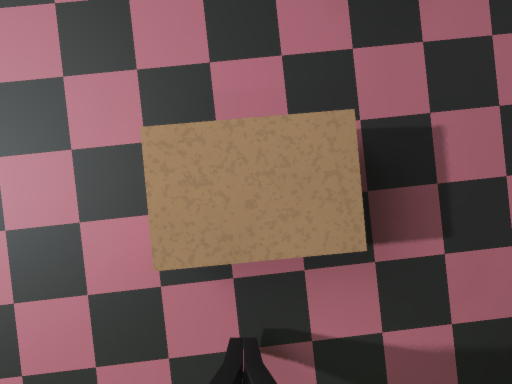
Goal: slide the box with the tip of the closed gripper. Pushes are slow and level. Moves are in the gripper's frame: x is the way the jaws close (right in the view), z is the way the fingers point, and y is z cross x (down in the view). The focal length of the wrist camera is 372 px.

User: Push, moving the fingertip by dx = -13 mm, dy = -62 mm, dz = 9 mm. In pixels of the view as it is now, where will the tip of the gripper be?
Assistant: [214, 211]

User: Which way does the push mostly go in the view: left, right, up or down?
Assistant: up

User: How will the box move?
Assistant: It slides, and turns clockwise by about 25° (seen from above).
